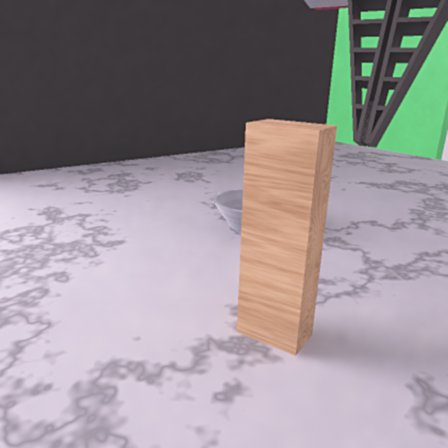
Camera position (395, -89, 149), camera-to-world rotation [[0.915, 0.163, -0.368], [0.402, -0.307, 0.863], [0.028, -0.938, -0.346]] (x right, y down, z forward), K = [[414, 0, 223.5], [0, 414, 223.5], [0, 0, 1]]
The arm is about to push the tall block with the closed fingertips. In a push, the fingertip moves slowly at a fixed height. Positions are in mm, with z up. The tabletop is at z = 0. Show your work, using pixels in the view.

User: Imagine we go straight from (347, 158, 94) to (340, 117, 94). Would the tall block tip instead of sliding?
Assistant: Center of mass: (282, 238)
Path: (313, 170) to (283, 184)
The push is 94 mm up, and the edge of the base is 12 mm past the center of mass.
Tipping takes table friction over about 0.1, and most tables have more.
Answer: Yes.
